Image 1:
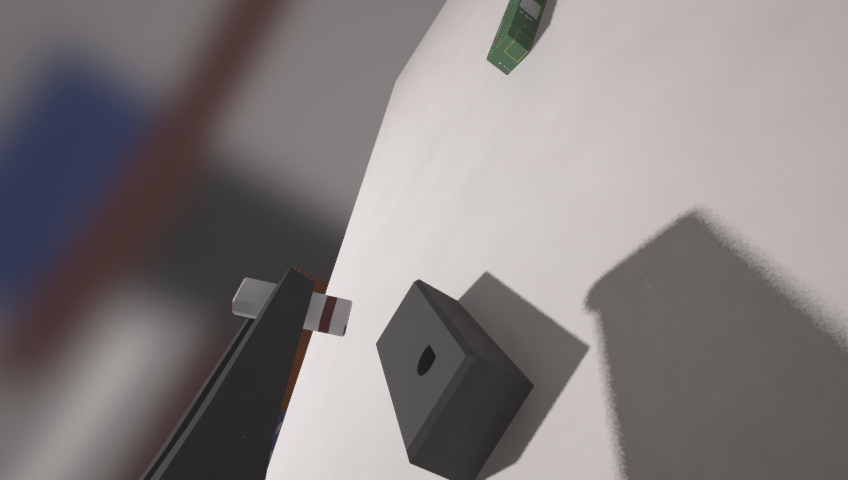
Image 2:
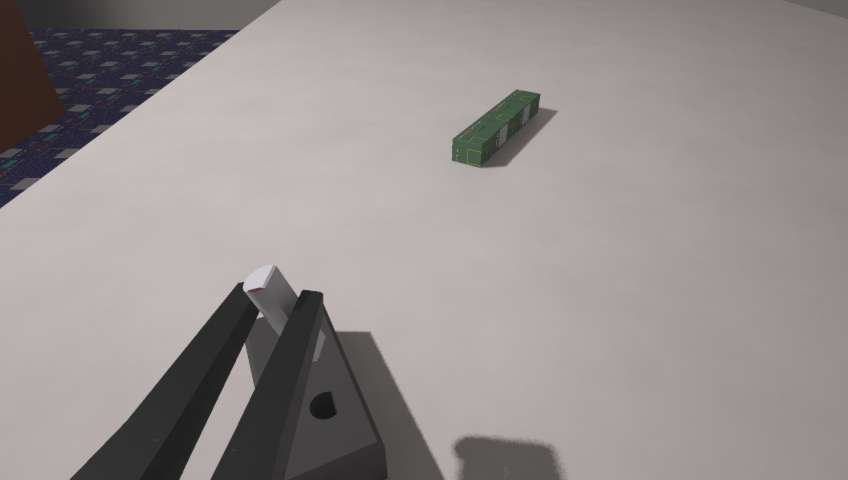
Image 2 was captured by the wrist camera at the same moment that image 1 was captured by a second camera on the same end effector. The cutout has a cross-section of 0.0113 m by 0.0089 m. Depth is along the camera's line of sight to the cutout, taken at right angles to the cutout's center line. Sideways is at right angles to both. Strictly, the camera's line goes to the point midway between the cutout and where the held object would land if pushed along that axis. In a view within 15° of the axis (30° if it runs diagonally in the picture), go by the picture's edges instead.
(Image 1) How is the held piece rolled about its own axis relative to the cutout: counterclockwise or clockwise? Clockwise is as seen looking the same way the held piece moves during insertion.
clockwise

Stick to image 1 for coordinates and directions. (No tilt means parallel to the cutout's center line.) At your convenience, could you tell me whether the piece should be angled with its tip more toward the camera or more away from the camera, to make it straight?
Away

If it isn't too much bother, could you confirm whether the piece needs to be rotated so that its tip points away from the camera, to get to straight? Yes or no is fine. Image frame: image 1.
Yes
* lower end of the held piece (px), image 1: [348, 318]
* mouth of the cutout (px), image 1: [427, 358]
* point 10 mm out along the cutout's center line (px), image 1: [400, 345]
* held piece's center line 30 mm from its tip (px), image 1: [246, 296]
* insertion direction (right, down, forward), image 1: [0.82, 0.49, 0.30]
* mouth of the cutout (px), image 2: [325, 405]
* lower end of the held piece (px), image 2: [314, 350]
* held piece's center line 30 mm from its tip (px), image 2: [264, 282]
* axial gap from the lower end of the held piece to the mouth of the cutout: 28 mm
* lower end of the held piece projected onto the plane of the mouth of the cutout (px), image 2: [325, 403]
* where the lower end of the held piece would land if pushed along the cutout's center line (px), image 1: [426, 358]

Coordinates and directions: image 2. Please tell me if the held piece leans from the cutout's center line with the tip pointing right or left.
right

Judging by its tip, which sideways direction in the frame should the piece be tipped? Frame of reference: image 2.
Left
